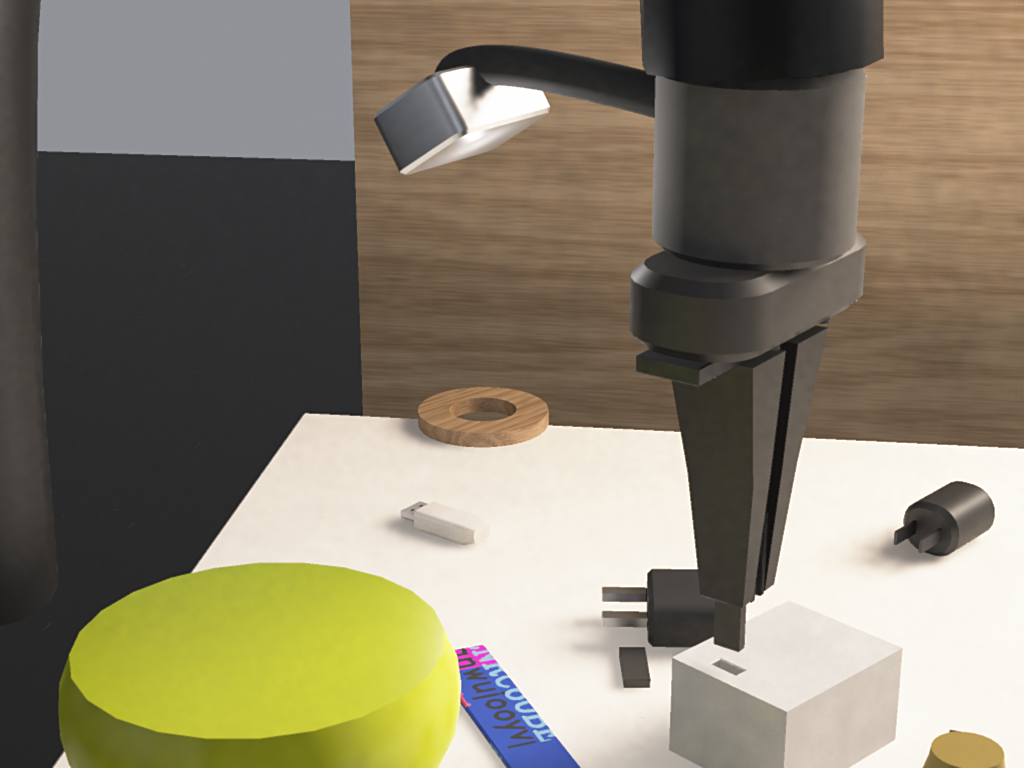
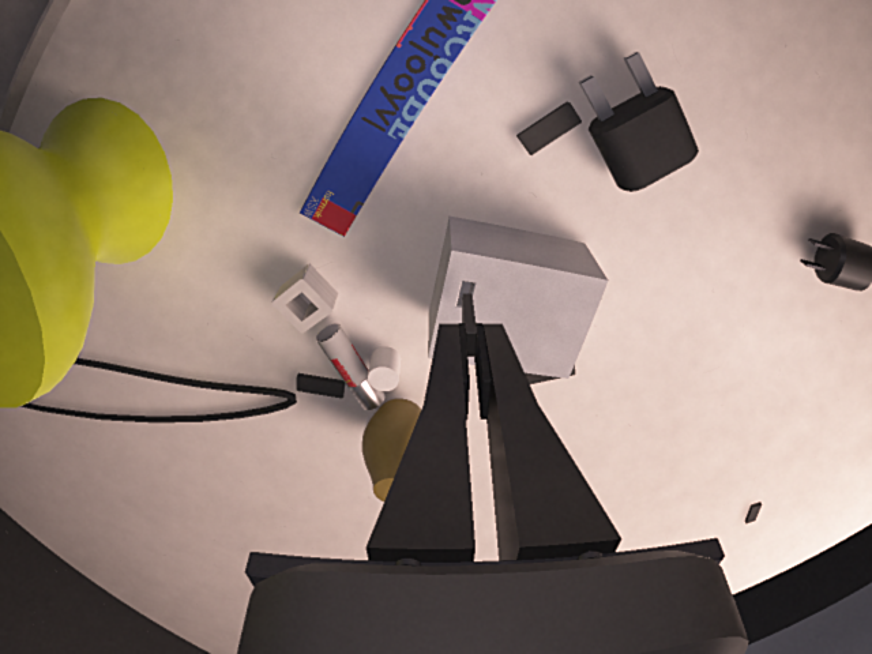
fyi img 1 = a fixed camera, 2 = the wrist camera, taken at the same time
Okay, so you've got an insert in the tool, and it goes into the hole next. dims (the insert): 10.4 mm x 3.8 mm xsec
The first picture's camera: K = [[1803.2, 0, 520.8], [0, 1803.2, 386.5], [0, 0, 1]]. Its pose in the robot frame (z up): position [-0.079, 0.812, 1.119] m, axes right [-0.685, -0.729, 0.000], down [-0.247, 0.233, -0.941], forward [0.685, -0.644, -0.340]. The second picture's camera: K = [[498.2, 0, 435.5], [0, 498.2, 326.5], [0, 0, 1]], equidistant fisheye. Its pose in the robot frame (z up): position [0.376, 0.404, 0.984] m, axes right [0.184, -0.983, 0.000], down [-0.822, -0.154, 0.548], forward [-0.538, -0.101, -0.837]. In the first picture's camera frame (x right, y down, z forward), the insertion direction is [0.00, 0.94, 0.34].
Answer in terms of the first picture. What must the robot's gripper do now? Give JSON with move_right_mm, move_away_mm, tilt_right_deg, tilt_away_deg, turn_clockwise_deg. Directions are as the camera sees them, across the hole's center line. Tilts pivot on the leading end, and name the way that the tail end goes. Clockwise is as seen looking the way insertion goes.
{"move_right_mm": -0.1, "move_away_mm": -0.1, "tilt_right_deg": 0, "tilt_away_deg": 0, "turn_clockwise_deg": 11}
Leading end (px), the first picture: (728, 647)
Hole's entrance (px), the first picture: (727, 666)
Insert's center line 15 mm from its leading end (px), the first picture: (730, 608)
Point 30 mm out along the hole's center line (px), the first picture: (731, 589)
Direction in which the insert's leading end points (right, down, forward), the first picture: [0.00, 0.94, 0.34]
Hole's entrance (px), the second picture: (465, 294)
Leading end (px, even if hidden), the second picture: (466, 304)
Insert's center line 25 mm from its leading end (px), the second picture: (470, 341)
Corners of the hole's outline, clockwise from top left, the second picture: (462, 281), (474, 283), (468, 308), (456, 306)
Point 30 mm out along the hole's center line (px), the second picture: (469, 337)
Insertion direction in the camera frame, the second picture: [0.00, -0.55, 0.84]
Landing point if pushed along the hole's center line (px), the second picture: (465, 294)
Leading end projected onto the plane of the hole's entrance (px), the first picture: (728, 666)
